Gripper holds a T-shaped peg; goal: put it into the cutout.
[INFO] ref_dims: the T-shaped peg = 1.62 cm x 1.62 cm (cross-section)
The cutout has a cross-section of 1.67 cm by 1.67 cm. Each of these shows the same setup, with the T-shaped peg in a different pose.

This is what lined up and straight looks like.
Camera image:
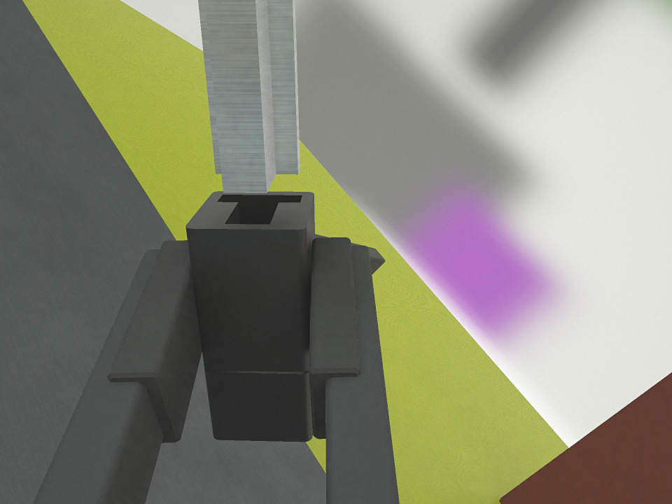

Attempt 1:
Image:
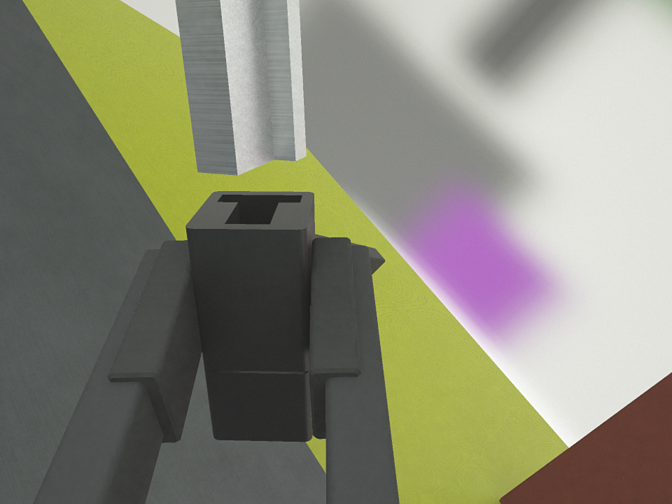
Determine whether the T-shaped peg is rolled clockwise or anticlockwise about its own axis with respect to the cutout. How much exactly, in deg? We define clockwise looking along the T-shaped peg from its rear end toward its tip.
21° clockwise
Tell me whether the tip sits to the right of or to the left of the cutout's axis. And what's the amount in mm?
1.4 mm left
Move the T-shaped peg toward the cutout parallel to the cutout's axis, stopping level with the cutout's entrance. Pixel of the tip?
(248, 219)
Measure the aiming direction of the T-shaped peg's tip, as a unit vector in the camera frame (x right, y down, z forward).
[0.02, 0.92, 0.38]
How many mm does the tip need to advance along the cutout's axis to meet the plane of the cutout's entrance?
10.5 mm

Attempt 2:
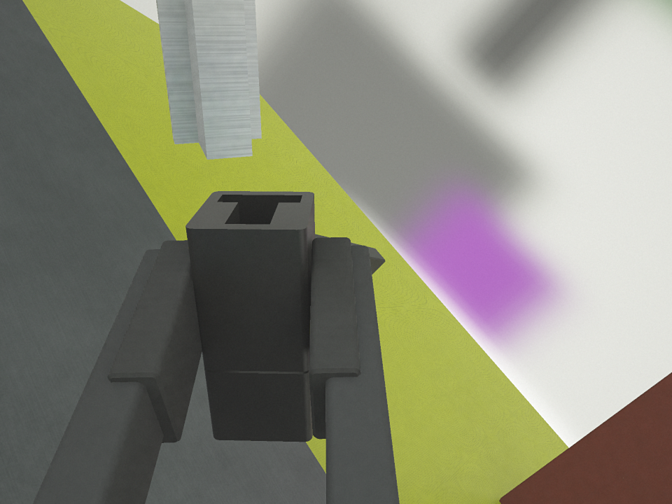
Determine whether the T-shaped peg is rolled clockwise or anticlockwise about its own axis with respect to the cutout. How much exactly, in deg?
22° anticlockwise
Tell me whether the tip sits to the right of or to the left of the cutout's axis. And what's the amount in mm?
5.1 mm left
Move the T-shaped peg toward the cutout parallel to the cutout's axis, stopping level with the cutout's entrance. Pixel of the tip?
(228, 208)
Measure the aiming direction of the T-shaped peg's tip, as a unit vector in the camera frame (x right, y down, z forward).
[-0.02, 0.90, 0.44]
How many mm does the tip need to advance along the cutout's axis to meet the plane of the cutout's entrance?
12.1 mm
